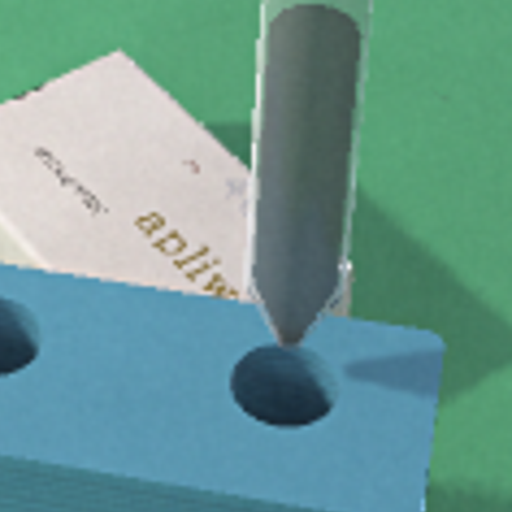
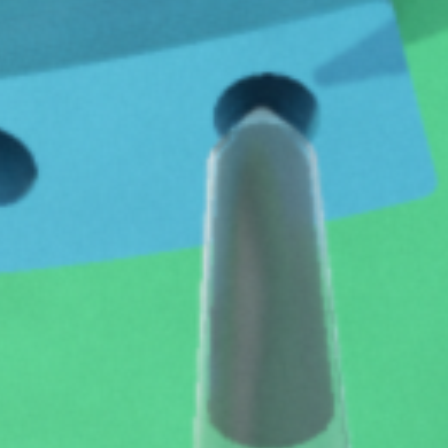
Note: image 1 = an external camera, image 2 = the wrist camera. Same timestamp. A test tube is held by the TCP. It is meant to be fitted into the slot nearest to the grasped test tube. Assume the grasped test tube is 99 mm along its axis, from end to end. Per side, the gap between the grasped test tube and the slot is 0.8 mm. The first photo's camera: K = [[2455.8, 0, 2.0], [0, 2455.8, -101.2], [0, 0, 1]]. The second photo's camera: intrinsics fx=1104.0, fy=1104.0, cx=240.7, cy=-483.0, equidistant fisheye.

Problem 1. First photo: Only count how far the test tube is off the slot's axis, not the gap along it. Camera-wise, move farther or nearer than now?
Nearer

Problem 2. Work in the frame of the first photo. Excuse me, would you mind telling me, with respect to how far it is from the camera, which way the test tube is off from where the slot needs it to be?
Too far from the camera
